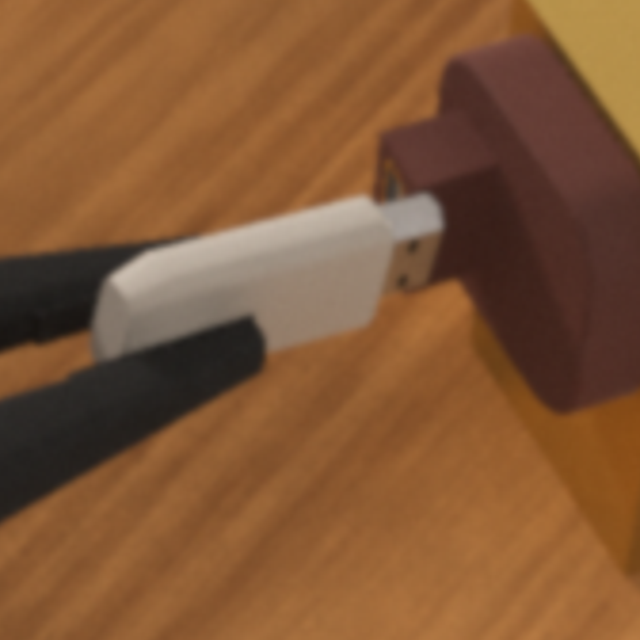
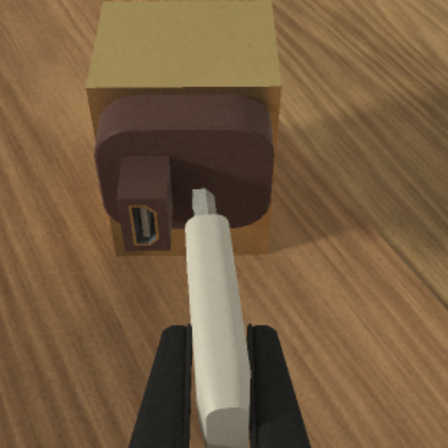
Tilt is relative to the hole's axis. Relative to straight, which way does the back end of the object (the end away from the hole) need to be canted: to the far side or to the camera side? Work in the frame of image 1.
Far side
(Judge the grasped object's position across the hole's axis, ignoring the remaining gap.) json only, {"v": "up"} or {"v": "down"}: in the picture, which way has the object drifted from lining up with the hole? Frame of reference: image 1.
{"v": "down"}
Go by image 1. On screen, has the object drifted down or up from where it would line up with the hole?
Down
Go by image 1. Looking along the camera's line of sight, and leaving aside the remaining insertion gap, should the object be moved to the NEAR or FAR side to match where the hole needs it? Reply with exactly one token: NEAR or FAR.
FAR
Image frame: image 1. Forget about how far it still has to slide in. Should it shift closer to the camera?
No
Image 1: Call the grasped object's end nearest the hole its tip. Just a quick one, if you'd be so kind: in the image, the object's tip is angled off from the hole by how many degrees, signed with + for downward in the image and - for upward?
+2°
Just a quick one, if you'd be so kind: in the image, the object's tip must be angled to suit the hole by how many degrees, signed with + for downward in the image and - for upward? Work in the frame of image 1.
-2°
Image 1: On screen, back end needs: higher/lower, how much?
Lower, 2°
